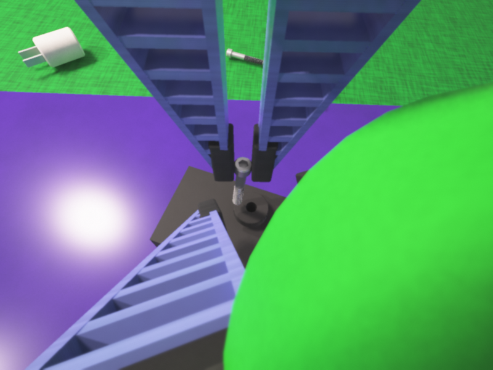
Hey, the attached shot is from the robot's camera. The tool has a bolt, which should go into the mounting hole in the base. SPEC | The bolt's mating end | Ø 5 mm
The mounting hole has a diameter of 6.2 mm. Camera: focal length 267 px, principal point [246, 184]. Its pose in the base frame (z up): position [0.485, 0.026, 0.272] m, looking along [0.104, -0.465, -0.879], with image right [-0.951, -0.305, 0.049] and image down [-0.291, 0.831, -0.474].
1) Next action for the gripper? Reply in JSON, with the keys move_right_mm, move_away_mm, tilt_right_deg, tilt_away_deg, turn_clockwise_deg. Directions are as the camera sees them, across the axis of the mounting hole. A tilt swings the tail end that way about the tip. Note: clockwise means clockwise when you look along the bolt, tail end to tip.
{"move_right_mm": 8.0, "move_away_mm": -0.2, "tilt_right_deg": -3, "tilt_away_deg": -1, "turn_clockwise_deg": 0}
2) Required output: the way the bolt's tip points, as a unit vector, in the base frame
[0.05, 0.03, -1.00]
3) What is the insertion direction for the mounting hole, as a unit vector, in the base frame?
[0.00, 0.00, -1.00]
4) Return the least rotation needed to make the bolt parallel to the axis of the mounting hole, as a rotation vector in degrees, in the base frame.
[-1, 3, 0]
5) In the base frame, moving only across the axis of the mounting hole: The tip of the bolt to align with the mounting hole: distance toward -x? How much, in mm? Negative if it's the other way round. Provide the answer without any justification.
7.9
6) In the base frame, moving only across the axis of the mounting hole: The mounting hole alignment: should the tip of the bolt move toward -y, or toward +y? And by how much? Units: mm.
-y, 1.6 mm
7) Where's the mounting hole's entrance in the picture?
[251, 207]
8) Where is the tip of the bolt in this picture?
[237, 201]
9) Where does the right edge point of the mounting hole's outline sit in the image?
[256, 207]
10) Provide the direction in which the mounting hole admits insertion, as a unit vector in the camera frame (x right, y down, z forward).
[-0.05, 0.47, 0.88]
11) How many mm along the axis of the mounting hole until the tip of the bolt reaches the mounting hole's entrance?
5.7 mm
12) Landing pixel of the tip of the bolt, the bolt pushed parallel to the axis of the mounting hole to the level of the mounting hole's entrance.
[236, 205]
